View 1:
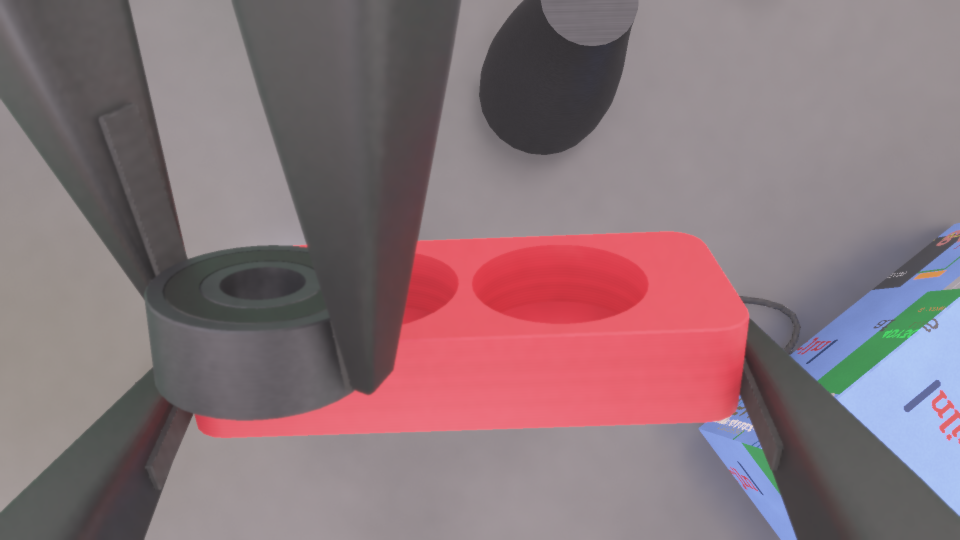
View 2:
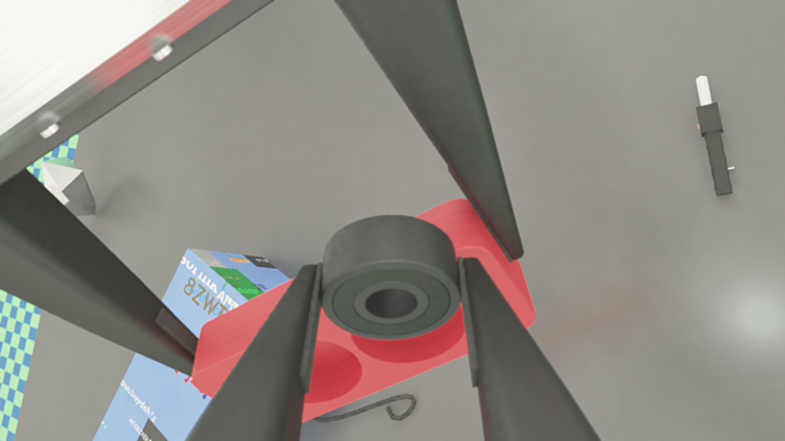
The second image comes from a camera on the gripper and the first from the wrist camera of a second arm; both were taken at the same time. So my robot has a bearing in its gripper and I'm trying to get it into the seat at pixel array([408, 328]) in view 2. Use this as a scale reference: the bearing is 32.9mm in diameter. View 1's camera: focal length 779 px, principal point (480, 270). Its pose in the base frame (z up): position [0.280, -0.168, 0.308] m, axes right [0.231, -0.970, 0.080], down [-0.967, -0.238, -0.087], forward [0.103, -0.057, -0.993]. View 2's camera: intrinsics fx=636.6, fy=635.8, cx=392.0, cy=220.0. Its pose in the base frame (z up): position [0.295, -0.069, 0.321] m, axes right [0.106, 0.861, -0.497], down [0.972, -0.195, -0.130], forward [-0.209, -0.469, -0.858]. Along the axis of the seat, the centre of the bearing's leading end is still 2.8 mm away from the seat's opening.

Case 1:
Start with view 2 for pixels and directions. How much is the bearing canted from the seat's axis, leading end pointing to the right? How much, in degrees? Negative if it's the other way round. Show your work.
Leading end at (389, 258)
10 mm back along its center line: (390, 291)
If it were straight, that would be at (392, 289)
The difference has a component of 2.1 px to the left
At about 4.2 px/mm, that's 2.1 / 4.2 = 0.5 mm
Its rear end leans asin(0.5 / 10) = 3° that way, so its leading end points to the right
Answer: 3
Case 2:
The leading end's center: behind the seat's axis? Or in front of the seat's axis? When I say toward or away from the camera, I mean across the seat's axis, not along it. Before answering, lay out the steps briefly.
View 2: leading end at (389, 258), seat at (408, 328)
View 1: leading end at (268, 362), seat at (371, 287)
Let g be the gap along the axis, d the offset away from view 2's camera, and s the offset to the right in view 2
s ≈ -3.0 mm
In view 2 it looks -17.6 mm out along the axis: 0.79 g + 0.61 d + 0.01 s = -17.6
In view 1 it looks -17.2 mm across the axis (right is positive): 0.6 d - 0.8 s = -17.2
Solving: g = 3.0 mm, d = -32.7 mm
Answer: in front
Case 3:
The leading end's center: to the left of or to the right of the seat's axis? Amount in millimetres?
left, 3.0 mm
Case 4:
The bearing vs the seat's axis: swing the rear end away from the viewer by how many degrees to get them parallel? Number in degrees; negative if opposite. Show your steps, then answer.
If it were straight, the bearing would be seen about 46° from end-on
It's seen about 52° from end-on
Its rear end leans 52 - 46 = 6° away from the viewer, so its leading end points toward the viewer
Answer: -6
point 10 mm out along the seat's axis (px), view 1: (366, 239)
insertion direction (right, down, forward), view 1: [0.04, 0.90, 0.43]
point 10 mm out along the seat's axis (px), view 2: (412, 357)
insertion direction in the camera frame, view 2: [-0.08, -0.67, 0.74]
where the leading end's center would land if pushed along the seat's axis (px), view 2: (388, 250)
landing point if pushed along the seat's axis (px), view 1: (270, 377)
